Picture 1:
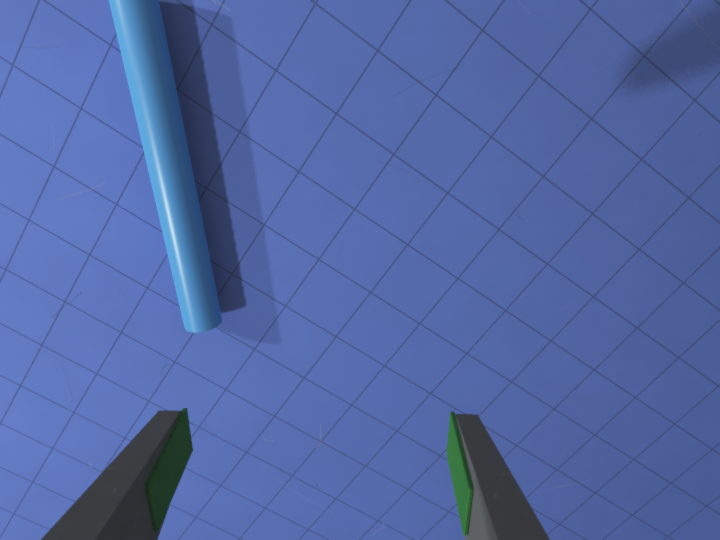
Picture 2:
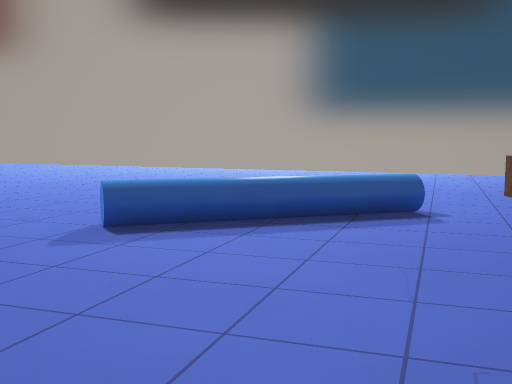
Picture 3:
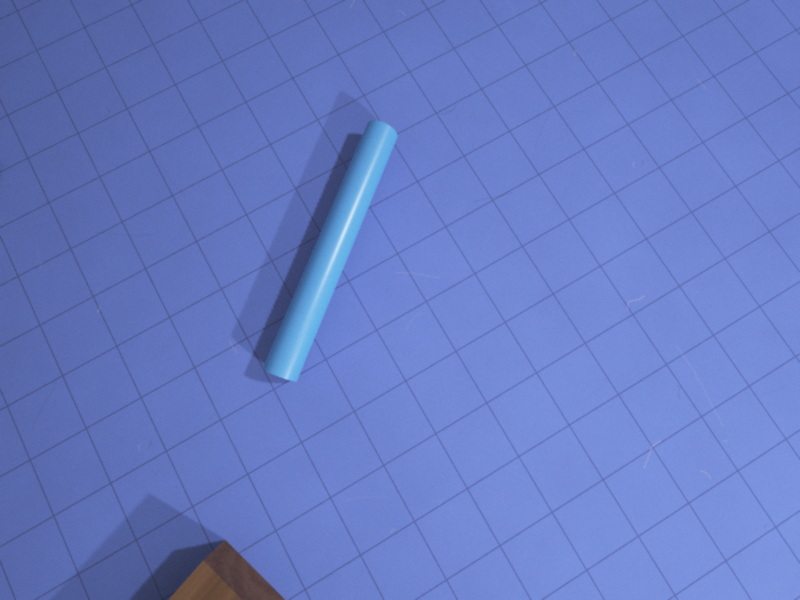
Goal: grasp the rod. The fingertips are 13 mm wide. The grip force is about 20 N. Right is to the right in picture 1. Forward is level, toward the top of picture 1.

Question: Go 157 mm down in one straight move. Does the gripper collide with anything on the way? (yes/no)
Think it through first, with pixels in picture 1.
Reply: Path of the gripper's tip: (319, 430) to (342, 232)
Height above the table: 163 mm to 6 mm
Nothing is in the way.
Answer: no
